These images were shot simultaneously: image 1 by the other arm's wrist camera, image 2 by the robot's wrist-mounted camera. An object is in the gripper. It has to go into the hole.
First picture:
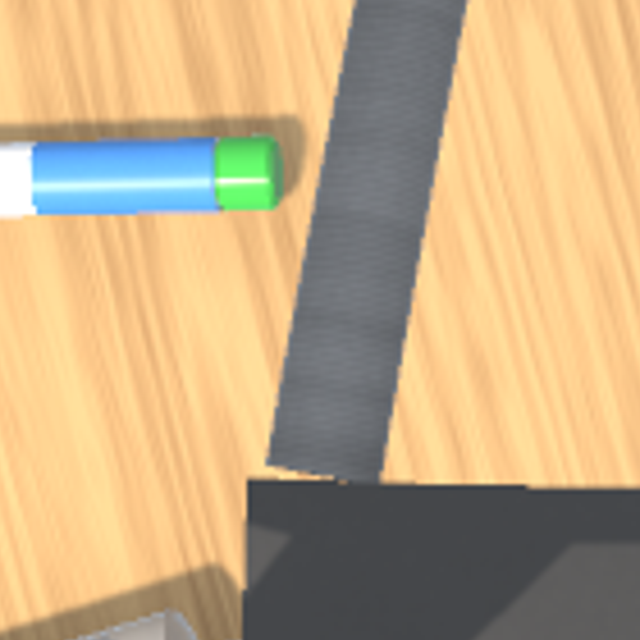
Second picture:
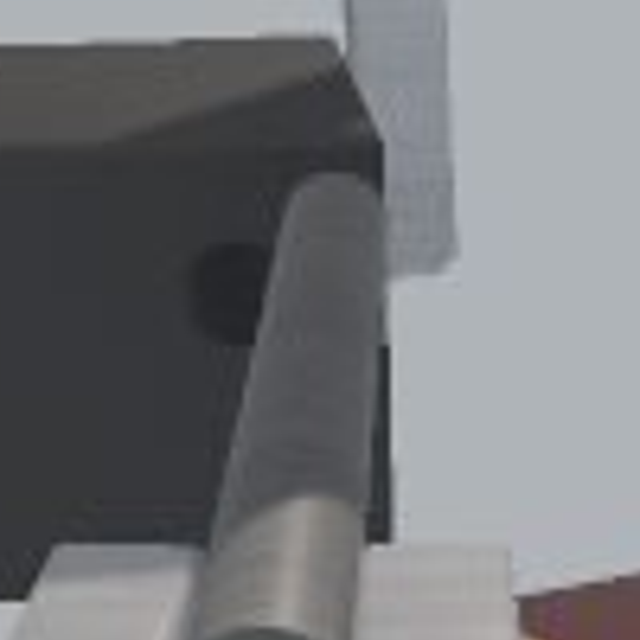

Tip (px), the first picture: [322, 476]
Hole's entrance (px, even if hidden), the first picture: [445, 495]
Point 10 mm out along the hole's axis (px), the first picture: [449, 341]
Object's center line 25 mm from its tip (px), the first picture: [394, 86]
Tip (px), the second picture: [336, 222]
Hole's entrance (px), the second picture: [236, 293]
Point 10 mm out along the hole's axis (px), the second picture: [247, 342]
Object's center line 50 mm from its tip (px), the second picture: [297, 481]
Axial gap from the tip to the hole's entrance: 0.6 mm
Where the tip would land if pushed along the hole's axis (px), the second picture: [335, 219]
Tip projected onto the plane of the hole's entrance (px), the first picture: [322, 486]
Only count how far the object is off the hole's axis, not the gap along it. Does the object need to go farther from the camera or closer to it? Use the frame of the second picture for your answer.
Farther from the camera, by 3.2 mm.
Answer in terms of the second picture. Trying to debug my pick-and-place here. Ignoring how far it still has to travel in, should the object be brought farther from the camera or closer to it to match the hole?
Farther
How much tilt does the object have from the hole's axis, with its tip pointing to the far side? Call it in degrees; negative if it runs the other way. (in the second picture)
3.9
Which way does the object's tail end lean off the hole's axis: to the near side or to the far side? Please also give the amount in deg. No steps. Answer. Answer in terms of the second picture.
Near side, 3.9°
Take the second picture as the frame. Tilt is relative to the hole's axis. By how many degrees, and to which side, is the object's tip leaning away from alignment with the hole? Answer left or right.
7.8 degrees, right
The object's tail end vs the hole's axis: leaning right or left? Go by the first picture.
Right
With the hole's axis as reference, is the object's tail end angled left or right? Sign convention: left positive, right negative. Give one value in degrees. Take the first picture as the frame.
-8.1
